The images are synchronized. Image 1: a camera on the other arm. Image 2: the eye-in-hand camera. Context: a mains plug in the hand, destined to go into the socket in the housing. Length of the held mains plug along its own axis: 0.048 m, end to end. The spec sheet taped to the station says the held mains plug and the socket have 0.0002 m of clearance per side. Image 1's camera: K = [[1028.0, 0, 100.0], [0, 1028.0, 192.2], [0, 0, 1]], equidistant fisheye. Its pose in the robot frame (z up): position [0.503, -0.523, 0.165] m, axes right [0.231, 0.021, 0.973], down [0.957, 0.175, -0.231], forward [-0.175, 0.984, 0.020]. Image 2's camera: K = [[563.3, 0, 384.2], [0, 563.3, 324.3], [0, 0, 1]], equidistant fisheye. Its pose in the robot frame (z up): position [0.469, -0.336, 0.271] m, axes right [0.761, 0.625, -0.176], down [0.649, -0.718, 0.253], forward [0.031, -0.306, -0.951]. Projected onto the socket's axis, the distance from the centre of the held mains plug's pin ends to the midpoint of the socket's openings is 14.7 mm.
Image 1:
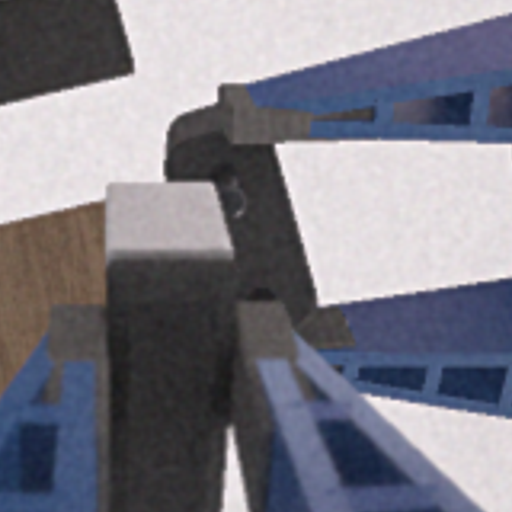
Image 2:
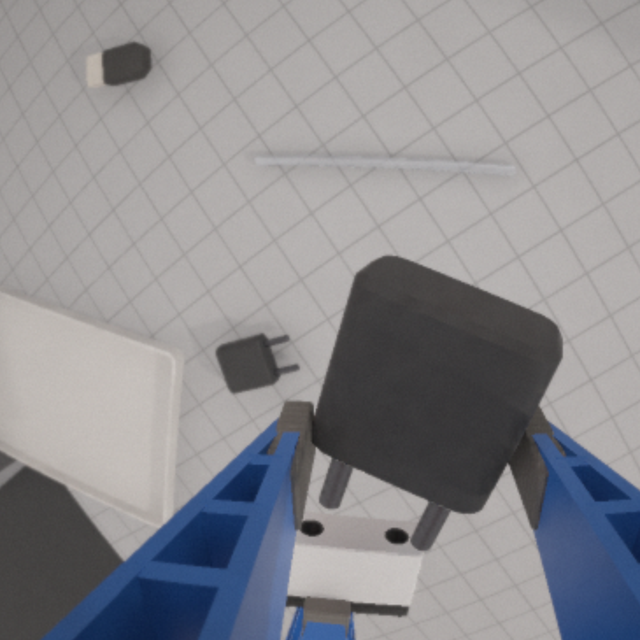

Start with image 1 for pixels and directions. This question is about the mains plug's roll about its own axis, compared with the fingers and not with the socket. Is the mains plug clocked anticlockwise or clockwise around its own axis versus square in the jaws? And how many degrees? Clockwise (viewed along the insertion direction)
18° clockwise

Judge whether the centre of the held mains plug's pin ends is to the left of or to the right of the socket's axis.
right

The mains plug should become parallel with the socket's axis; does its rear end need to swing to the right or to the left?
left

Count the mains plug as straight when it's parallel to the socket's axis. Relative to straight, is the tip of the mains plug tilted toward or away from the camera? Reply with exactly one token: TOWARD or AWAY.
TOWARD

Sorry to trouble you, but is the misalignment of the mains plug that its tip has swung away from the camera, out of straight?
No

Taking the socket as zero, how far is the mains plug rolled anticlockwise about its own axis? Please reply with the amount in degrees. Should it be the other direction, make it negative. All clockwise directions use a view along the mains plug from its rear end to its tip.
-18

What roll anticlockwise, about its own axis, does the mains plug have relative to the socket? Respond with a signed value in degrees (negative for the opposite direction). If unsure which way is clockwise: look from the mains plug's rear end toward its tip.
-18

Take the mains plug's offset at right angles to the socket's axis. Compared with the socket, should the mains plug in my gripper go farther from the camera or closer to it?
It should go closer to the camera.

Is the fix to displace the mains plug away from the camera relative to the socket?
No

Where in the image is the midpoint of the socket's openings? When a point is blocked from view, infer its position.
x=156, y=309

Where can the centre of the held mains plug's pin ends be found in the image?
x=250, y=273

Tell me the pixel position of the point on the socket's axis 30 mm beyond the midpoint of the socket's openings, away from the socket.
x=145, y=208

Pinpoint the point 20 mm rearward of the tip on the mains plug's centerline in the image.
x=241, y=233

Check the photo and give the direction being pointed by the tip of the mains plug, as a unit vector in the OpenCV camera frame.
[-0.08, 0.21, -0.97]

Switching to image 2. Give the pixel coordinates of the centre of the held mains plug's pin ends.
x=374, y=523

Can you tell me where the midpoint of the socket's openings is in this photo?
x=354, y=532

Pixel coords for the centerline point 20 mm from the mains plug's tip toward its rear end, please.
x=407, y=446

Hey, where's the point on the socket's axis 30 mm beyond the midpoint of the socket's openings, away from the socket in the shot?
x=370, y=420

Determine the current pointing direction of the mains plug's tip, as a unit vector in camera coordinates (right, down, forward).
[-0.29, 0.86, 0.43]

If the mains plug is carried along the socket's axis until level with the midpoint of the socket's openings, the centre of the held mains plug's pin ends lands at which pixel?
x=365, y=574

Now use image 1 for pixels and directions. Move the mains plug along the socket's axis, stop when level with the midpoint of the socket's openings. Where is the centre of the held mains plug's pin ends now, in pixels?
x=267, y=329

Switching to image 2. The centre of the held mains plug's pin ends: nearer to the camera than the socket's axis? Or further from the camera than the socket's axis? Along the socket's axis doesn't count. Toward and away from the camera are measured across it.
nearer

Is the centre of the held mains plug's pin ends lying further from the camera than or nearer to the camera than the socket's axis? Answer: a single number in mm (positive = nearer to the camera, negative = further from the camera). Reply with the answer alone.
12
